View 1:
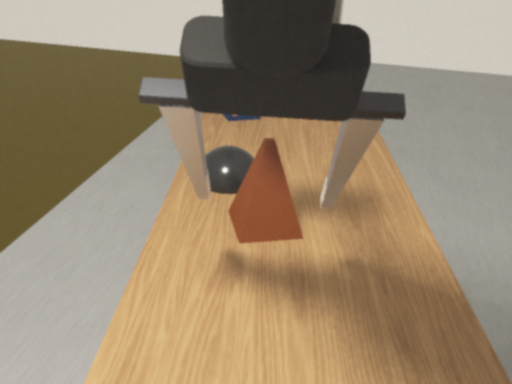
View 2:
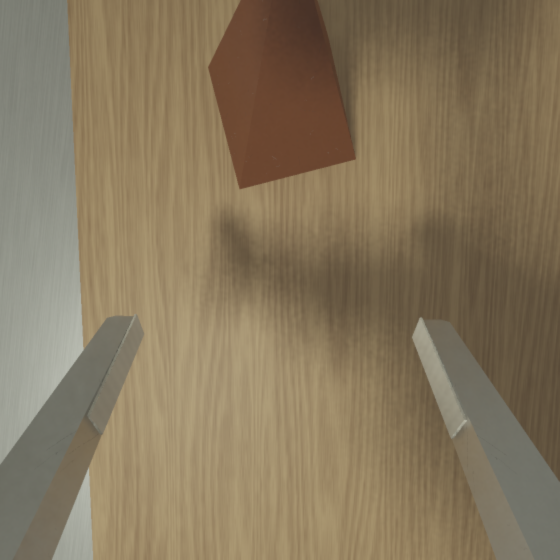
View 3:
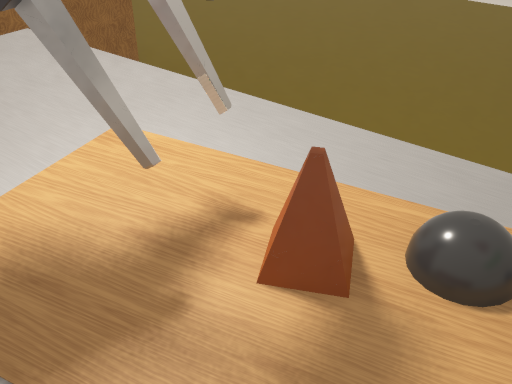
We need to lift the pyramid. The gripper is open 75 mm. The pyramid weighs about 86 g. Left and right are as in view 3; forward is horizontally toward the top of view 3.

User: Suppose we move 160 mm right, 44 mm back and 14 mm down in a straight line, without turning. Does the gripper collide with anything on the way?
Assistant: No
